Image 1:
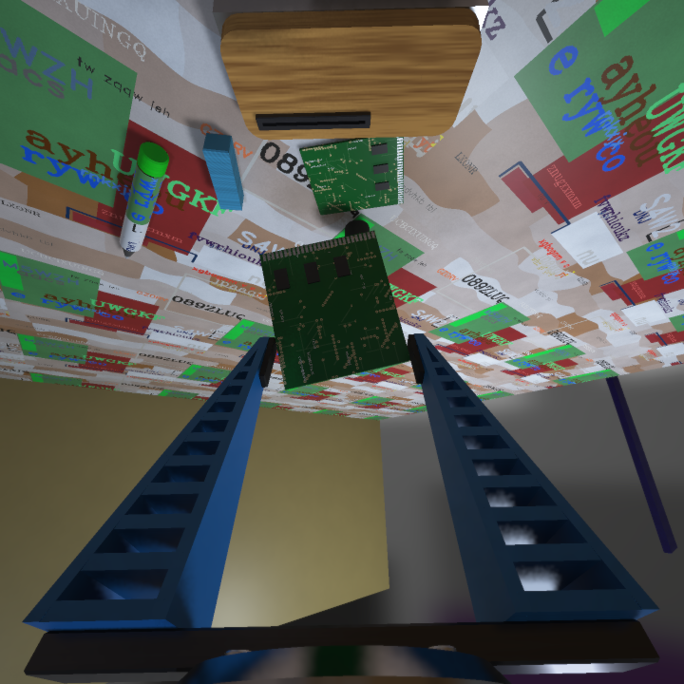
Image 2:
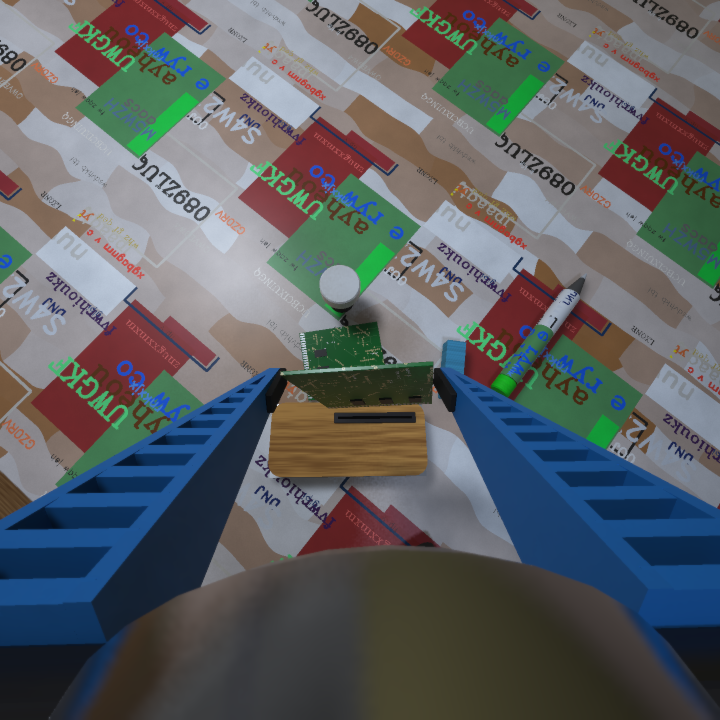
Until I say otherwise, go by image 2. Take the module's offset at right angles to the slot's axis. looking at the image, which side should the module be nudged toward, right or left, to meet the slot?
right
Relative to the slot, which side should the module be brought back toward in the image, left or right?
Right
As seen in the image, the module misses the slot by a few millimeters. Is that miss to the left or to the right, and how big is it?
To the left, 2 mm
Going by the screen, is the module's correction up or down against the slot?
The correction is up on the screen.
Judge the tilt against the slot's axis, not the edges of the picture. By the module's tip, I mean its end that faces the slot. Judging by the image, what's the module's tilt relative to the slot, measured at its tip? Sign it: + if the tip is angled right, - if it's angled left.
11.9°
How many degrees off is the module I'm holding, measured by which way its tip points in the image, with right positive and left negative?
11.9°
